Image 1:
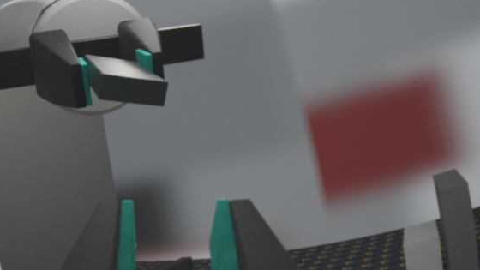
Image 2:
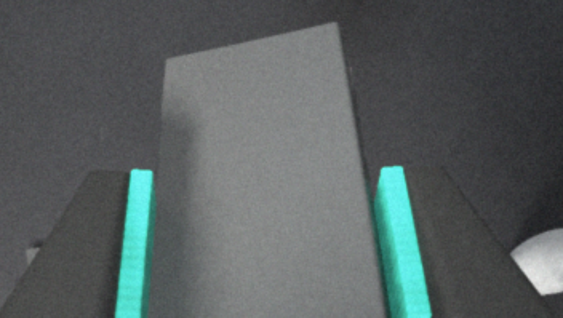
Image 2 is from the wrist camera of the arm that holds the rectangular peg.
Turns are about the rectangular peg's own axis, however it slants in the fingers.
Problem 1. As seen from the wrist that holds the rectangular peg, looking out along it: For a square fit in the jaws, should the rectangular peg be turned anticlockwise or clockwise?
Clockwise
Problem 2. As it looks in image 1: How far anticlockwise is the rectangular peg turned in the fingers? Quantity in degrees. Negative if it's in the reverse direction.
-16
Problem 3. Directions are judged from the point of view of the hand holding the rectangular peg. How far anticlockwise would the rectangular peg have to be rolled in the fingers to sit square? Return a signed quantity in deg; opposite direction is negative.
-16
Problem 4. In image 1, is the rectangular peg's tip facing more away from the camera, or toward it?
Toward
